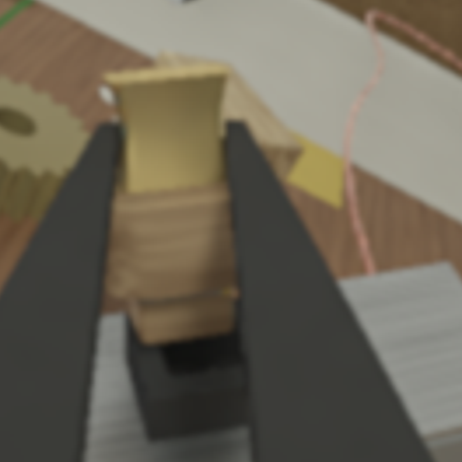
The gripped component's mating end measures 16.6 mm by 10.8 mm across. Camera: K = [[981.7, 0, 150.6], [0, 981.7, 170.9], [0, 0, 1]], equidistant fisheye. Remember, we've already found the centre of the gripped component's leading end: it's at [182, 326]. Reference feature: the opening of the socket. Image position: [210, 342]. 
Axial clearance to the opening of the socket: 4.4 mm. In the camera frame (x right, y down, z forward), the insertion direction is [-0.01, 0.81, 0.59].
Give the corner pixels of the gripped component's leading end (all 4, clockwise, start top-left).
[133, 320], [217, 309], [232, 331], [143, 343]

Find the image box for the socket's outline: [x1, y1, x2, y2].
[157, 314, 264, 373]

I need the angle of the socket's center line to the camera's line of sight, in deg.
44°

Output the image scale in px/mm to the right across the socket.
5.5

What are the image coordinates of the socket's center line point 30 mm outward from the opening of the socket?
[220, 215]

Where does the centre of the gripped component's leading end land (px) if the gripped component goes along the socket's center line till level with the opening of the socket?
[181, 343]

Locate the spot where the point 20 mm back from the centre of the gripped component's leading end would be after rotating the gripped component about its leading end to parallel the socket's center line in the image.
[186, 241]

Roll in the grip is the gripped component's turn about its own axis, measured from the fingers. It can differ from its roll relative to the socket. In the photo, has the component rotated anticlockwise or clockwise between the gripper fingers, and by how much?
It has rotated 13° anticlockwise between the fingers.

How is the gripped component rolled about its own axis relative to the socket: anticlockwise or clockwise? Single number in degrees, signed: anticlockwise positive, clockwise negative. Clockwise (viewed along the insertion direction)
-1

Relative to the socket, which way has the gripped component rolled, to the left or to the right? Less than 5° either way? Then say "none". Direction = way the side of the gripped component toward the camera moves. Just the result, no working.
none

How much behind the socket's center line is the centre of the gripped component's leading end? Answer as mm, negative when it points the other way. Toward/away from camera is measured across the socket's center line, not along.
-0.5

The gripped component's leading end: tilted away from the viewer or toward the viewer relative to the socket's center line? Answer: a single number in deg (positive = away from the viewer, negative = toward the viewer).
-21

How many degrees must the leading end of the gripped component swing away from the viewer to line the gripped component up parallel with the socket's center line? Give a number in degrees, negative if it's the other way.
+21

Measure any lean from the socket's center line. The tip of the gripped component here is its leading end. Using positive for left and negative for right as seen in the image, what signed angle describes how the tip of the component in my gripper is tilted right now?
-6°
